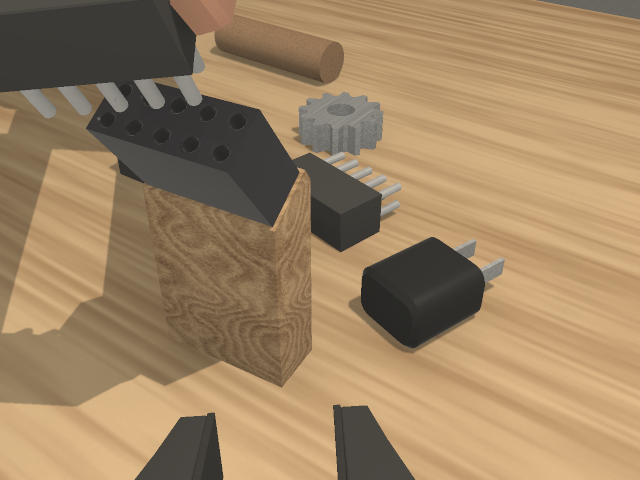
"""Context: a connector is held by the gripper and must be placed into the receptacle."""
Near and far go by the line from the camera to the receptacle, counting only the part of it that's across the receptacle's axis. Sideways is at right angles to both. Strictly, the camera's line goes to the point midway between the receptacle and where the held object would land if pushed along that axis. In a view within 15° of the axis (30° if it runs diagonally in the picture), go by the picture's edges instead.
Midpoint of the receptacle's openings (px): [169, 119]
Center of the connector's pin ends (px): [123, 89]
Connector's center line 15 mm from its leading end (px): [91, 44]
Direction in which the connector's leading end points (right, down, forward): [0.15, 0.40, 0.91]
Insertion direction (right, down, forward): [0.27, 0.39, 0.88]
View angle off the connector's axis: 43 degrees
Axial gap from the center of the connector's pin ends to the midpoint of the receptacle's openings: 10.0 mm
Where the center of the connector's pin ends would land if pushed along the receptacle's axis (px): [146, 115]
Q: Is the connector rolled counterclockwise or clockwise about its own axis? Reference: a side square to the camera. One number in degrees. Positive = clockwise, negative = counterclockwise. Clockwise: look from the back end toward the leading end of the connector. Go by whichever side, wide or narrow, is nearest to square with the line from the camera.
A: 35
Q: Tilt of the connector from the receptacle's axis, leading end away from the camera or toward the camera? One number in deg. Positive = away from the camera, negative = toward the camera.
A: 5
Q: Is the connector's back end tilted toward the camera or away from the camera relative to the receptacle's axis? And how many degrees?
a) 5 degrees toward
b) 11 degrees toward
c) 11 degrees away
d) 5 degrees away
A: a
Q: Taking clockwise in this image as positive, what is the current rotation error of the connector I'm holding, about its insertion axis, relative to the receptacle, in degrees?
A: -25°
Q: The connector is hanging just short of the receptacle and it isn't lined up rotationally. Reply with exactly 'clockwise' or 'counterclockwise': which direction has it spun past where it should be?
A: counterclockwise
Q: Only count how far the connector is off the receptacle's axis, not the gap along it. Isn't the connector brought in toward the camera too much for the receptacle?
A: No
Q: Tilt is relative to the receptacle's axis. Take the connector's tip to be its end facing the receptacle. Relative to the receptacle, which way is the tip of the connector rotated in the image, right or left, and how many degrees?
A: Left, 5 degrees
